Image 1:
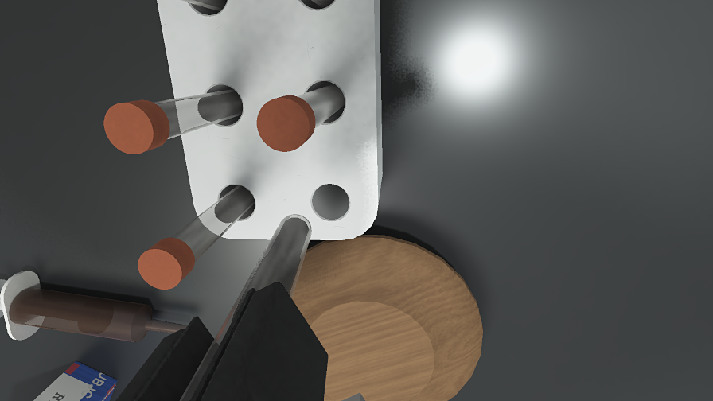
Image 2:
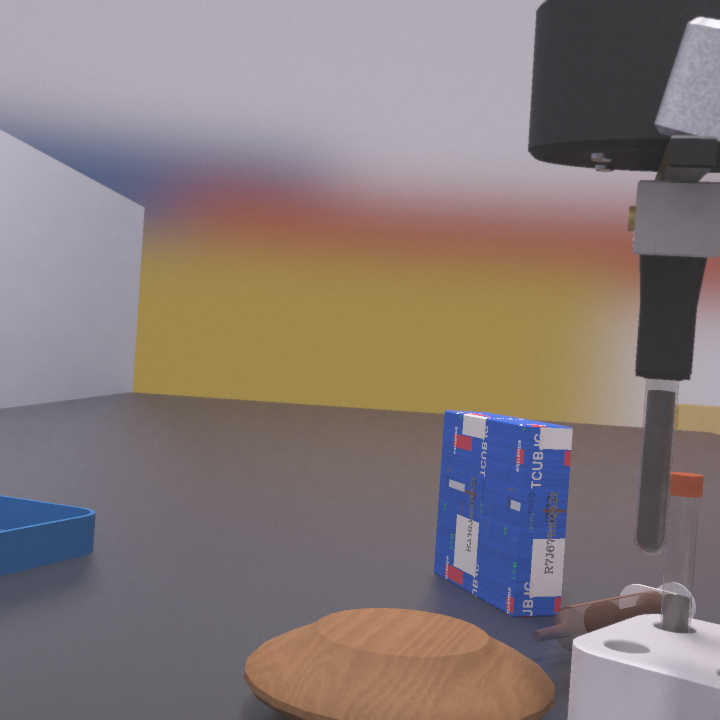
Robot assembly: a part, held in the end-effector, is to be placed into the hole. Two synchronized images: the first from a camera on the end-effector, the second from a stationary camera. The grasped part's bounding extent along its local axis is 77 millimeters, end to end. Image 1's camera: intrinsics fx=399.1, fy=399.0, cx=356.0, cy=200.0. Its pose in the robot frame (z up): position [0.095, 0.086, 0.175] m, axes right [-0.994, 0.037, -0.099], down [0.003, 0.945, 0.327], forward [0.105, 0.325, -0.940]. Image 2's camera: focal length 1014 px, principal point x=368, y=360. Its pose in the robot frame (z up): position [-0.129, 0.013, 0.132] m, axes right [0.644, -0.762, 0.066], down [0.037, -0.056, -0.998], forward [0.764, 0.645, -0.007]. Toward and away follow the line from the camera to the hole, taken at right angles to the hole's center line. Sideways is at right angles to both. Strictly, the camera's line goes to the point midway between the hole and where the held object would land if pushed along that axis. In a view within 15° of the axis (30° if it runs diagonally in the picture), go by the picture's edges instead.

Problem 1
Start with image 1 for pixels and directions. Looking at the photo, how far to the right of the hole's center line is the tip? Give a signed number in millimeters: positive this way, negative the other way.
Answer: -5.0

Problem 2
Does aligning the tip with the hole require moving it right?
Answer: Yes

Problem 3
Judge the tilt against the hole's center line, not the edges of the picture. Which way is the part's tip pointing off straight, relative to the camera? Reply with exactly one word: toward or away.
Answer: away

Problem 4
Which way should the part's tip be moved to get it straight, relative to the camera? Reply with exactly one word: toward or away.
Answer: toward

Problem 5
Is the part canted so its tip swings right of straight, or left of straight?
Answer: Left

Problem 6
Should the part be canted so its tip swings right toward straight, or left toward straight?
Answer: Right
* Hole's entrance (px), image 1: x=330, y=202
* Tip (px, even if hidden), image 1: x=297, y=225
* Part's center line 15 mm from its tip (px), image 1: x=287, y=248
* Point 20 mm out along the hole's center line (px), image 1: x=318, y=228
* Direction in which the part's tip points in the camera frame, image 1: [0.00, -0.27, 0.96]
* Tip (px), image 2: x=648, y=554
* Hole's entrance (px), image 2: x=627, y=646
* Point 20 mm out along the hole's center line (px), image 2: x=632, y=568
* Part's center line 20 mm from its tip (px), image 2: x=654, y=479
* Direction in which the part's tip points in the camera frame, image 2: [-0.04, 0.99, 0.12]
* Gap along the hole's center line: 23.5 mm
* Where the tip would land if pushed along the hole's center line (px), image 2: x=642, y=645
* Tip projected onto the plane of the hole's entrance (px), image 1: x=315, y=195

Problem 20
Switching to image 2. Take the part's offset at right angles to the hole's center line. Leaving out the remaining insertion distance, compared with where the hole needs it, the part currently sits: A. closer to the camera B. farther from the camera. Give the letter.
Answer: B

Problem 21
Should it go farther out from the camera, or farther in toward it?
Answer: Farther in toward the camera, 3.2 mm.
